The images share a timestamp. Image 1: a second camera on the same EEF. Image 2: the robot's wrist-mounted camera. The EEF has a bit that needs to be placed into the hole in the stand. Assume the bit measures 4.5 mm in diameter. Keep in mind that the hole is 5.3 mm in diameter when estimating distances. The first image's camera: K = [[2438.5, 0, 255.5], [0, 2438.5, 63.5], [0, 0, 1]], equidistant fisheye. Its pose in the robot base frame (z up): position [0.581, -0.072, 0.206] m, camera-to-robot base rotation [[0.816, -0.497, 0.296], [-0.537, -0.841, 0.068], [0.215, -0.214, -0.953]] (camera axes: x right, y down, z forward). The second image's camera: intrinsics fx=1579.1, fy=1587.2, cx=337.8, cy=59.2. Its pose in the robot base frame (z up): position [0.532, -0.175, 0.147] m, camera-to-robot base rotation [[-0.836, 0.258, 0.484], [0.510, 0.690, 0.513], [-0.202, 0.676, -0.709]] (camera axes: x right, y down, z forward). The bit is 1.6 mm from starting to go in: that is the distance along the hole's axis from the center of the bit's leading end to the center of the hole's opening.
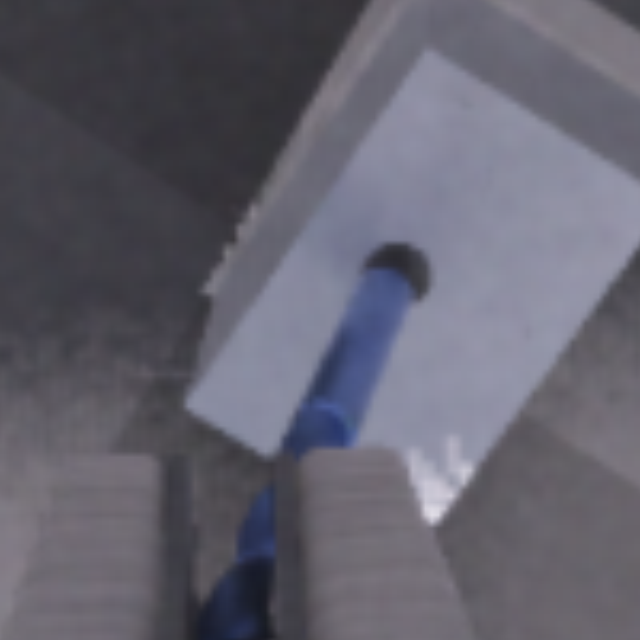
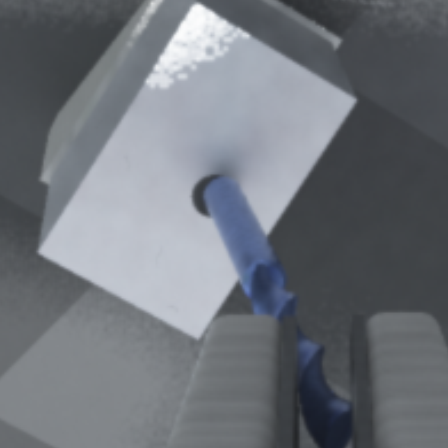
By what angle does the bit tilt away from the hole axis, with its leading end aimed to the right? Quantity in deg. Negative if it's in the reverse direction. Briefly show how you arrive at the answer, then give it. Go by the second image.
Leading end at (222, 194)
50 mm back along its center line: (321, 397)
If it were straight, that would be at (250, 404)
The difference has a component of 71.6 px to the right
At about 11.97 px/mm, that's 71.6 / 11.97 = 6.0 mm
Its back end leans asin(6.0 / 50) = 7° that way, so its leading end points to the left
Answer: -7

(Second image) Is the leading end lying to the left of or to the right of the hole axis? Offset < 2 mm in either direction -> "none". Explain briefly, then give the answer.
Leading end at (222, 194), hole at (214, 196)
Gap along the axis ≈ 1.6 mm
Pushed straight in, it lands at (222, 189)
Its miss has a component of 8.5 px to the right
Scale that way ≈ 8.75 px/mm
Offset = 8.5 / 8.75 = 1.0 mm
Answer: none
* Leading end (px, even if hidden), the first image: (384, 293)
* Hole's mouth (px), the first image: (397, 275)
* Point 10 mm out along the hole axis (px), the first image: (392, 325)
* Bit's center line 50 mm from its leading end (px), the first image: (241, 615)
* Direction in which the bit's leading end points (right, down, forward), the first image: [0.21, -0.27, 0.94]
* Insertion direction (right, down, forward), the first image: [0.09, -0.27, 0.96]
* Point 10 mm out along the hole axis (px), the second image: (218, 228)
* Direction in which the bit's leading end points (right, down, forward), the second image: [-0.23, -0.26, 0.94]
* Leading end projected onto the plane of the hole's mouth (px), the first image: (385, 285)

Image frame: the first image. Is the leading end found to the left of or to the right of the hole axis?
Left

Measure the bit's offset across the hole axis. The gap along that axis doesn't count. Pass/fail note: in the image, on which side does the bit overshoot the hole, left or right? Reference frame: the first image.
Left
